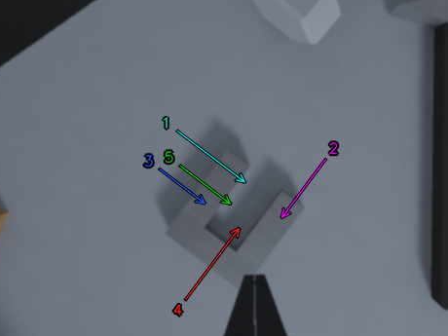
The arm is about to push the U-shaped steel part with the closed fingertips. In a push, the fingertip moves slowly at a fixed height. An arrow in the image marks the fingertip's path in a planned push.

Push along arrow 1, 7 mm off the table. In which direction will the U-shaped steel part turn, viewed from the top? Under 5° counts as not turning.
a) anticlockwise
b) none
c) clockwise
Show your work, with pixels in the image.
The push goes from (177, 130) to (244, 181).
In the image, it goes mostly right.
The center of mass is at (231, 223).
The push's line passes above the center of mass.
Pushing right, above the center of mass, turns it clockwise.
Answer: c
